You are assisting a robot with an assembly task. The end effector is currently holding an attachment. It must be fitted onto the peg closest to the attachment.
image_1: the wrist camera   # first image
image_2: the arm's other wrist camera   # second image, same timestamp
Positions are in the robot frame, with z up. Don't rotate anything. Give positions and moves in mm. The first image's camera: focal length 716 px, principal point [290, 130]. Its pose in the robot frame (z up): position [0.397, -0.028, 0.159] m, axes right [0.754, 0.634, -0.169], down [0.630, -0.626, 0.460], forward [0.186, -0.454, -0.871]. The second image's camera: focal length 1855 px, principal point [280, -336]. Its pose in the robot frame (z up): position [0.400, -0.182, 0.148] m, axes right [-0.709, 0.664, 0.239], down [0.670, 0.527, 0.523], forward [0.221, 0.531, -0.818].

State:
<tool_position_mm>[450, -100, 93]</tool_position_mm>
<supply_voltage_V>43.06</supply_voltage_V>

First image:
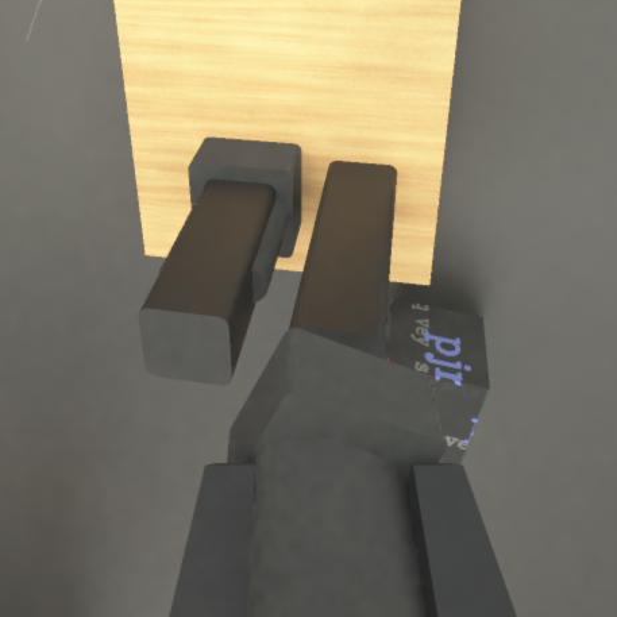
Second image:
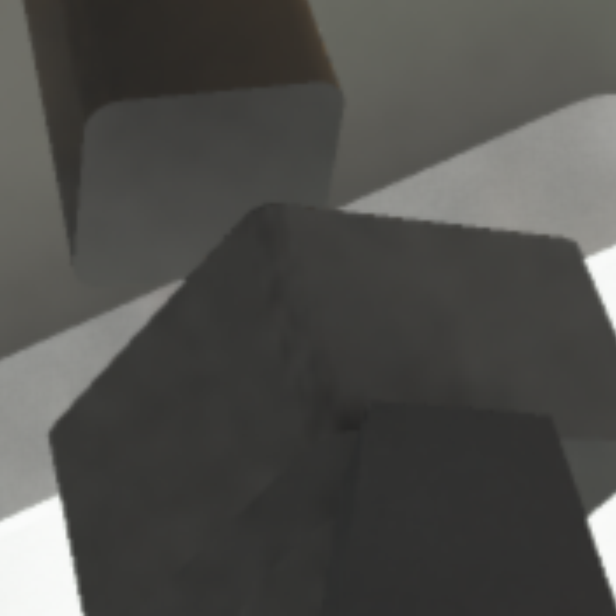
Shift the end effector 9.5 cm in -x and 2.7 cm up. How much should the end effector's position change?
[-95, 0, 27]
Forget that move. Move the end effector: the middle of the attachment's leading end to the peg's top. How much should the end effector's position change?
[2, -3, -12]
